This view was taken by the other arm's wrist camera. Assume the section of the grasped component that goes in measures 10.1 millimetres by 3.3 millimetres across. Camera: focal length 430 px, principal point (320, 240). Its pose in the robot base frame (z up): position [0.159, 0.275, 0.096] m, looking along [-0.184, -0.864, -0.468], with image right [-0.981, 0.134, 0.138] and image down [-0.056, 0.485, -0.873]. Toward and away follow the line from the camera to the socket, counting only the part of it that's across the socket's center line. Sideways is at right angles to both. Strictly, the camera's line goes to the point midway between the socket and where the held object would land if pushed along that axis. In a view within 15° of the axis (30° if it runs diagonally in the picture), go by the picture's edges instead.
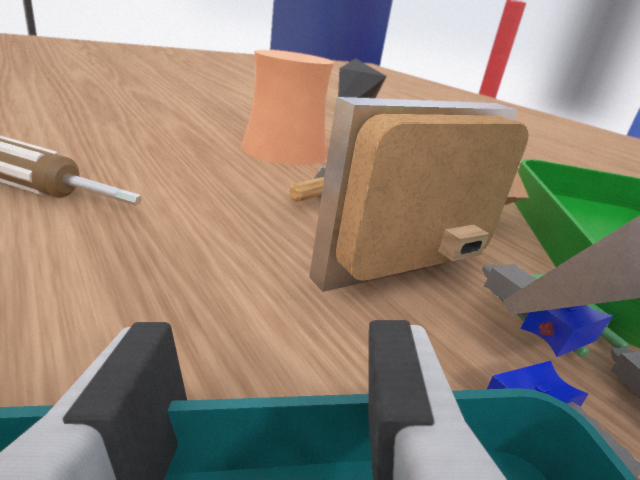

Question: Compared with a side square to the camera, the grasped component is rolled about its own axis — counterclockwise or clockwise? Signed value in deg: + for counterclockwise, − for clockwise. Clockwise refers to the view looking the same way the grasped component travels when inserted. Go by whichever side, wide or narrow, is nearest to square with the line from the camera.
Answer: 27
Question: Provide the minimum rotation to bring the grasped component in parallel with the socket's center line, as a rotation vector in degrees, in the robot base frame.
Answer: [2, 1, 0]
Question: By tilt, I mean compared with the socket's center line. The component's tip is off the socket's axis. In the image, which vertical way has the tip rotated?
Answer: Up
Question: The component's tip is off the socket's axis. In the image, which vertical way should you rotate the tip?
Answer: Down
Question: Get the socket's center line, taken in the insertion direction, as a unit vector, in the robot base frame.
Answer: [0.38, -0.92, 0.00]
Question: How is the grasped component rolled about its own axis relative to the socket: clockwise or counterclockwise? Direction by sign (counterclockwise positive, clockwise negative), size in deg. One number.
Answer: -3
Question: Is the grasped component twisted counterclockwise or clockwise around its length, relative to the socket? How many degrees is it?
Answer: Clockwise, 3°
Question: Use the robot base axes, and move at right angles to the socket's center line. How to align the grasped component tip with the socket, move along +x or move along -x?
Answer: -x
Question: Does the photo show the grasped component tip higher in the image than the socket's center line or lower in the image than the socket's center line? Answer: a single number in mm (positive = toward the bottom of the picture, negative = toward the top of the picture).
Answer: 2.8
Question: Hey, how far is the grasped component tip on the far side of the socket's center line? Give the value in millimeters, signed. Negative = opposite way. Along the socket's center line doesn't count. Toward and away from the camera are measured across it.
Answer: -2.7
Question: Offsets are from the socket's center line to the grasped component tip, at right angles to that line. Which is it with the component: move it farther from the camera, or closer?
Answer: Move it farther from the camera, 2.7 mm.
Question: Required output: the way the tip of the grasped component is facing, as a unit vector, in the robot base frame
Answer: [0.38, -0.92, 0.04]
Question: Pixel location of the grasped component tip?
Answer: (488, 266)
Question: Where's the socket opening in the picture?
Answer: (471, 247)
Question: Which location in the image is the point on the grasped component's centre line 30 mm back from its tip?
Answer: (559, 317)
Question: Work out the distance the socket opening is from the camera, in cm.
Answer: 18.0 cm
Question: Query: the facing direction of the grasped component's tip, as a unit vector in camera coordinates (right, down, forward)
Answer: [-0.50, -0.50, 0.71]
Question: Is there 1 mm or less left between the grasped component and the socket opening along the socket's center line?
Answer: No
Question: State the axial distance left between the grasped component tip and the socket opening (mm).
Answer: 12.0 mm
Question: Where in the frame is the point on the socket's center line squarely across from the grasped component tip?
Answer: (495, 262)
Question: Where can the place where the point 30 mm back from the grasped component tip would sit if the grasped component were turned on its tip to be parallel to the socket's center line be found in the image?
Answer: (561, 315)
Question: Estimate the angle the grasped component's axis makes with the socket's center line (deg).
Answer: 2°
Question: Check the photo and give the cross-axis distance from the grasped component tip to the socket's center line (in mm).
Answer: 3.9 mm
